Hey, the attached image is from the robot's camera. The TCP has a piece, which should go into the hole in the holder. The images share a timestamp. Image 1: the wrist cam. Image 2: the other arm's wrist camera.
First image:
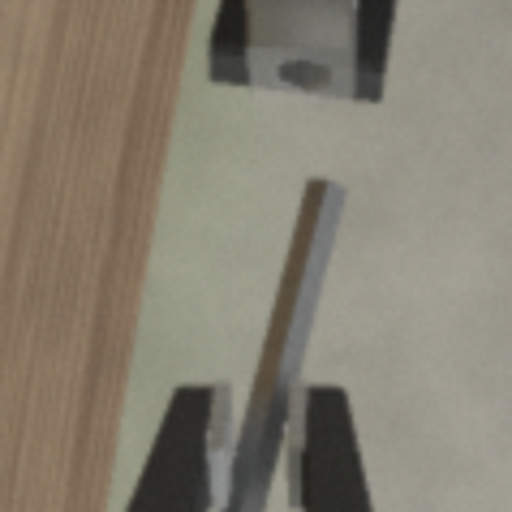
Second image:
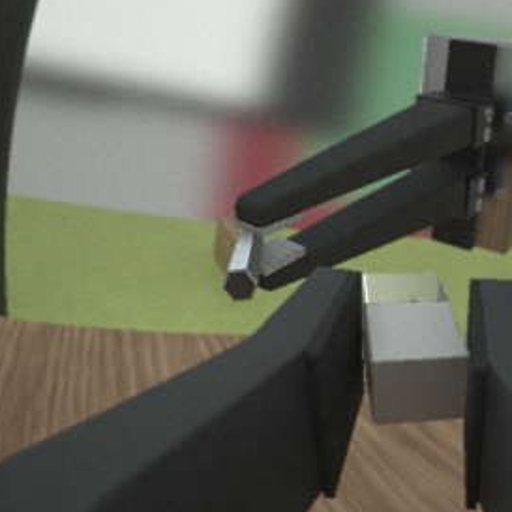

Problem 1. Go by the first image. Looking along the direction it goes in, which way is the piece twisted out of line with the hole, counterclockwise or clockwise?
It's twisted 6° clockwise out of line.

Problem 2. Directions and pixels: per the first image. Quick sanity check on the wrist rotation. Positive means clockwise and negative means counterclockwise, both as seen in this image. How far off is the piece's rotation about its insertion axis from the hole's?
6°

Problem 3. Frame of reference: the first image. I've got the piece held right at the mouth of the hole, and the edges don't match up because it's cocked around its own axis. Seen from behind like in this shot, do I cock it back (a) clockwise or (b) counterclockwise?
b

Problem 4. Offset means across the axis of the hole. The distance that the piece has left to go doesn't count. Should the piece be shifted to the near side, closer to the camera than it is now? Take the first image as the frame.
Yes

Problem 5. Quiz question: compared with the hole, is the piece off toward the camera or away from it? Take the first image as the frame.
Away from it

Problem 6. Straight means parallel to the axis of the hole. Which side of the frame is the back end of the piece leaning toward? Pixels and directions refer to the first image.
Left

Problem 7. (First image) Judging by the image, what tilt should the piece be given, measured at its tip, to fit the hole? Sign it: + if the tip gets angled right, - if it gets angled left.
-14°

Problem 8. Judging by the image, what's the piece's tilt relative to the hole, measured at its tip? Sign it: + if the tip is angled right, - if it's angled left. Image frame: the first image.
14°

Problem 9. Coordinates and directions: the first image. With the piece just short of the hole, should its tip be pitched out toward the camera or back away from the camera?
Back away from the camera

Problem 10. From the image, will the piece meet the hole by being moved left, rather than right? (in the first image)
Yes
